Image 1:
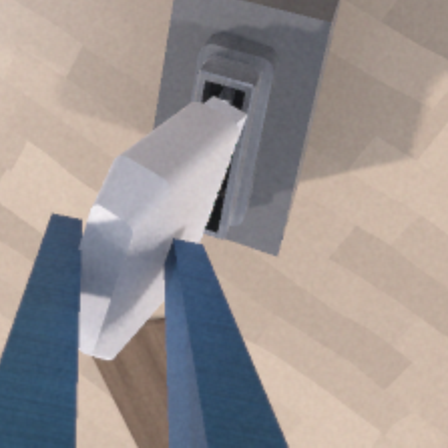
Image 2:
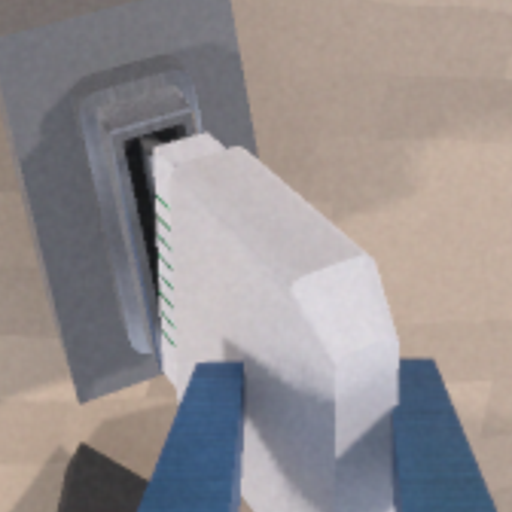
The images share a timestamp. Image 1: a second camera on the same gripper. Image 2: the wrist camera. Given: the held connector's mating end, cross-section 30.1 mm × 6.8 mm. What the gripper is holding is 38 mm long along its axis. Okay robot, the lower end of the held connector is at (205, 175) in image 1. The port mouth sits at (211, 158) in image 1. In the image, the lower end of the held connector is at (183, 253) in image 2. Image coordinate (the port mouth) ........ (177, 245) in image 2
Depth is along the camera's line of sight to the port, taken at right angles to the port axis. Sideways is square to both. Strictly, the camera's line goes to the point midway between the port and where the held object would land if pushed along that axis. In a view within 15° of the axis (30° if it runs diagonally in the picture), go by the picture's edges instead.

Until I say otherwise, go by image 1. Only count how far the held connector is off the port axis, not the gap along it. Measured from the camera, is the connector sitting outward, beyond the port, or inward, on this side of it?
Outward
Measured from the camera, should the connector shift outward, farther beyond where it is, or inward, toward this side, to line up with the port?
Inward
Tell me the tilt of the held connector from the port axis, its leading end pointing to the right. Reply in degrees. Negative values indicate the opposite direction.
12
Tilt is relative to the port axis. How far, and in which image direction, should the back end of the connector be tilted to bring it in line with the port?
12° to the right
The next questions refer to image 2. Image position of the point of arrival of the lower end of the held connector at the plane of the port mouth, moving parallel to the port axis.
(175, 237)
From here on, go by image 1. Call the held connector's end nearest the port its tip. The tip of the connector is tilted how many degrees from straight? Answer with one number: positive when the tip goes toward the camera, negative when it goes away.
-2°
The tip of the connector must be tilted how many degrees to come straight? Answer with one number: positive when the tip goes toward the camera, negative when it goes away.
+2°
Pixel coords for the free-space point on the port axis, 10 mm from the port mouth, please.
(197, 188)
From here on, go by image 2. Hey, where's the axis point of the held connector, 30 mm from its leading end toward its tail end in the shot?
(320, 401)
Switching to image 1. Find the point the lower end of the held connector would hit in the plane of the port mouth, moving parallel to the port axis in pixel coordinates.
(210, 163)
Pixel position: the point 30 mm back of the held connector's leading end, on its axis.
(120, 254)
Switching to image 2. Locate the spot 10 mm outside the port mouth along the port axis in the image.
(199, 287)
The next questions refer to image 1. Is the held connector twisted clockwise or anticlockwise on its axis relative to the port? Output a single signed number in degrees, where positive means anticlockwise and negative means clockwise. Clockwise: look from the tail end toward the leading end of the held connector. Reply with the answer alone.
-7
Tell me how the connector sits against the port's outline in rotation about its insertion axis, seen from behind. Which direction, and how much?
Clockwise, 7 degrees
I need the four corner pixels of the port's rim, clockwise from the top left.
(205, 79), (245, 91), (217, 233), (180, 220)
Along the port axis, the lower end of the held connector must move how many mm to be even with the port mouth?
4.0 mm
